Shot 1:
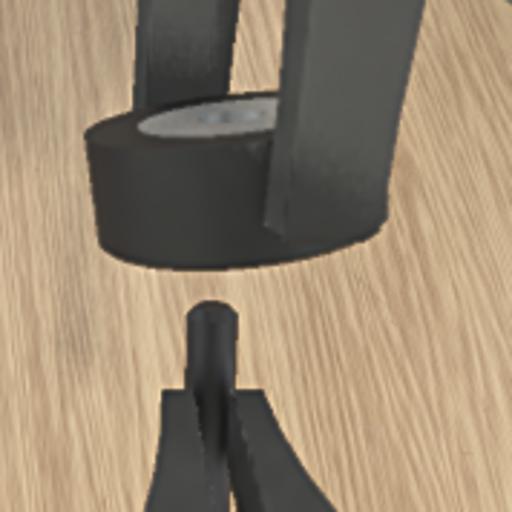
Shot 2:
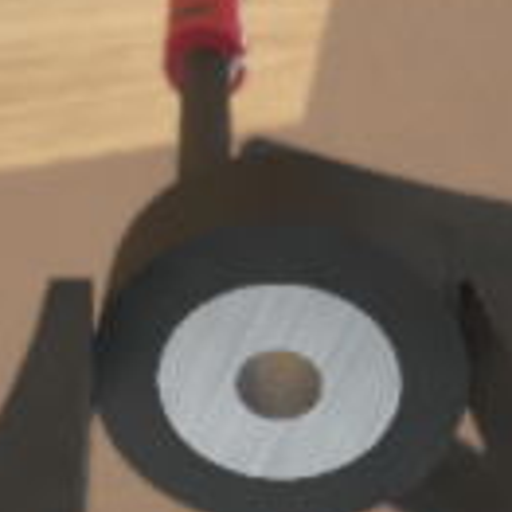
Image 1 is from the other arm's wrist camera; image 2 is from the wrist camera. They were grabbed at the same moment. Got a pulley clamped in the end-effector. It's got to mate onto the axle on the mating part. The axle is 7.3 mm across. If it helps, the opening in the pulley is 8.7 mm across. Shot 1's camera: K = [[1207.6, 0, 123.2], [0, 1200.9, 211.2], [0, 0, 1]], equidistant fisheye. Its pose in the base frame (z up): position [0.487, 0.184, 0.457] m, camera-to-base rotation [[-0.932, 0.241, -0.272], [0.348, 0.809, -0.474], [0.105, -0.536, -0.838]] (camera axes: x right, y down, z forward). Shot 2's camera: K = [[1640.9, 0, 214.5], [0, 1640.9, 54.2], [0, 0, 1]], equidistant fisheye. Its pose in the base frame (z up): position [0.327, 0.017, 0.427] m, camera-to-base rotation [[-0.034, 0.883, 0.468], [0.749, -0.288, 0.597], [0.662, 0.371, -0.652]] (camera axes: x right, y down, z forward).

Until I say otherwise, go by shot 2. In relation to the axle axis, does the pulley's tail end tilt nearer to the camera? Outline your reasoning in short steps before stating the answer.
Leading end at (283, 303)
10 mm back along its center line: (280, 358)
If it were straight, that would be at (287, 348)
The difference has a component of 9.7 px further from the camera
At about 8.68 px/mm, that's 9.7 / 8.68 = 1.1 mm
Its tail end leans asin(1.1 / 10) = 6° that way, so its leading end points nearer to the camera
So: no
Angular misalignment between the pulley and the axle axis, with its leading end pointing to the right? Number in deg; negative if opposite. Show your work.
Leading end at (283, 303)
10 mm back along its center line: (280, 358)
If it were straight, that would be at (287, 348)
The difference has a component of 7.1 px to the left
At about 9.95 px/mm, that's 7.1 / 9.95 = 0.7 mm
Its tail end leans asin(0.7 / 10) = 4° that way, so its leading end points to the right
So: 4
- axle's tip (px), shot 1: (212, 306)
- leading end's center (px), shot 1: (243, 228)
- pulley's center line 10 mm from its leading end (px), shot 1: (236, 152)
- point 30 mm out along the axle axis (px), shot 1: (219, 90)
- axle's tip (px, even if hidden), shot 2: (203, 250)
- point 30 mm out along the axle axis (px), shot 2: (202, 380)
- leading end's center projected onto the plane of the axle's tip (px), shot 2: (278, 250)
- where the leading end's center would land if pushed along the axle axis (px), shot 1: (240, 326)
